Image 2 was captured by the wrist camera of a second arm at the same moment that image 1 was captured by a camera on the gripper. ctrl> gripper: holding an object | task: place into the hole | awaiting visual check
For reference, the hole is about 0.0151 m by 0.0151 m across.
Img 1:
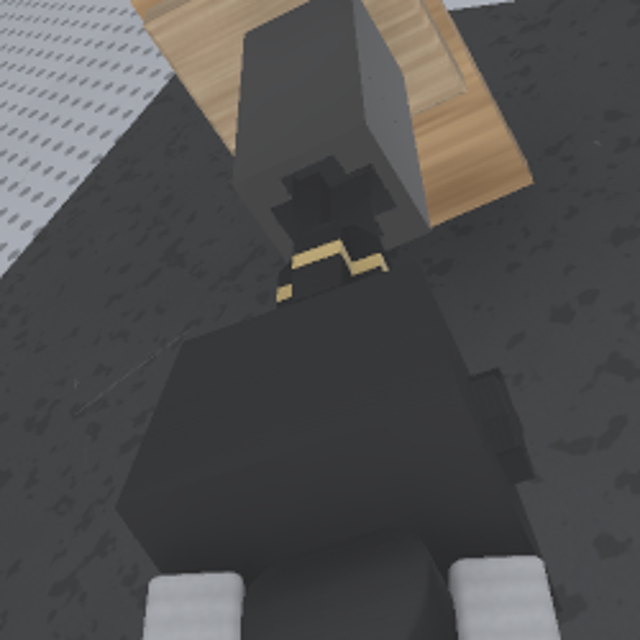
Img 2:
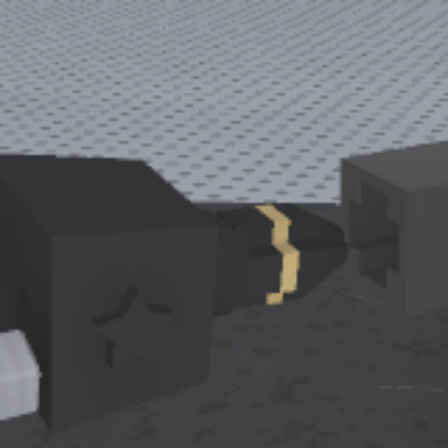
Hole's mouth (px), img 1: (333, 208)
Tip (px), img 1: (336, 239)
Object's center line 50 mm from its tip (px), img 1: (346, 551)
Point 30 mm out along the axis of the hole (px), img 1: (342, 368)
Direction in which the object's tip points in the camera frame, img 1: [-0.01, -0.47, 0.88]
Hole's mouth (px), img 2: (372, 235)
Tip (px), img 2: (338, 245)
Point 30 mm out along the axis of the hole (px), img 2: (197, 271)
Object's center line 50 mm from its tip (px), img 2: (22, 287)
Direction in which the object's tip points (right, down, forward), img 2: [0.87, -0.15, 0.47]
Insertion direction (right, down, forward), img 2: [0.88, -0.21, 0.42]
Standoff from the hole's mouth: 6.2 mm
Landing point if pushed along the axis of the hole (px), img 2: (372, 238)
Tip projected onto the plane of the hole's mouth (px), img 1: (335, 211)

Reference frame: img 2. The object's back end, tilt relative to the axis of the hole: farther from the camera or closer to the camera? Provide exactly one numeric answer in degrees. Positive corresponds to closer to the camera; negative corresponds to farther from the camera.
3

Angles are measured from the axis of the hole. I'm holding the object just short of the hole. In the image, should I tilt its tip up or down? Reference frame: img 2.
Up

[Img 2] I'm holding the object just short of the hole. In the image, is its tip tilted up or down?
Down

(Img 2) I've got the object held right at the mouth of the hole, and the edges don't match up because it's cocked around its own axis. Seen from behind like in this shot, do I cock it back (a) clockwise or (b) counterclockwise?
b

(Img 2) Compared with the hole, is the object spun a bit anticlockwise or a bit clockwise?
clockwise

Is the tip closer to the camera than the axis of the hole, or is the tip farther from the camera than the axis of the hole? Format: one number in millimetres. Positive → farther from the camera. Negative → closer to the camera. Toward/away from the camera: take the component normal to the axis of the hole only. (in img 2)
0.2

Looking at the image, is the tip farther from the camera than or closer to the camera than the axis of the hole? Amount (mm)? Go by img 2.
Farther, 0.2 mm

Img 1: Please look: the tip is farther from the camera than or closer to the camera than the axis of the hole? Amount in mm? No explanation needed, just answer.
Farther, 0.4 mm

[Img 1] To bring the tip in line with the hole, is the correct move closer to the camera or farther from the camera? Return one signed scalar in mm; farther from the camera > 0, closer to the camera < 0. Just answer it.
-0.4
